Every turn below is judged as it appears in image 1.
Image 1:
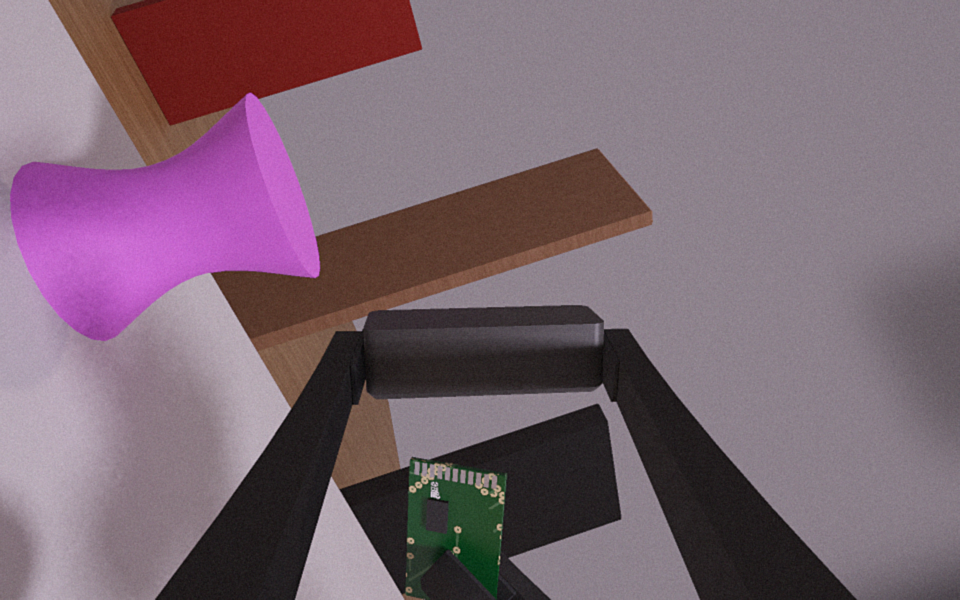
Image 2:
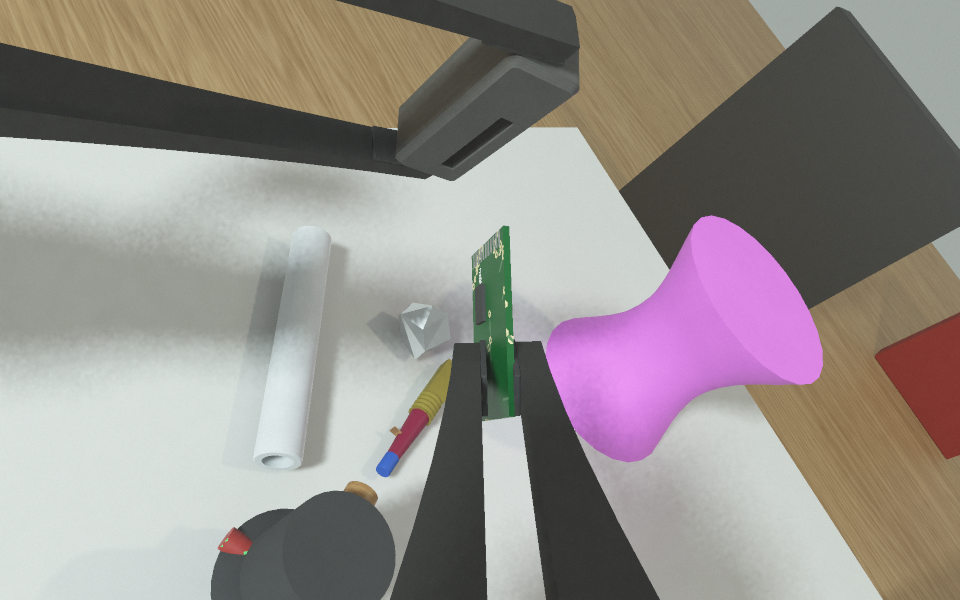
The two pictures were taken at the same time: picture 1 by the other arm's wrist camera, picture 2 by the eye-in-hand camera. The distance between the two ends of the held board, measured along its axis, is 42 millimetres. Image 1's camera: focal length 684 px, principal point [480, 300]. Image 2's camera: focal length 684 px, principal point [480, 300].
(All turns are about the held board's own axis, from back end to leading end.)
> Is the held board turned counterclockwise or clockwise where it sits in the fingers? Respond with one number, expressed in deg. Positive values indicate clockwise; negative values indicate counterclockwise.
-17
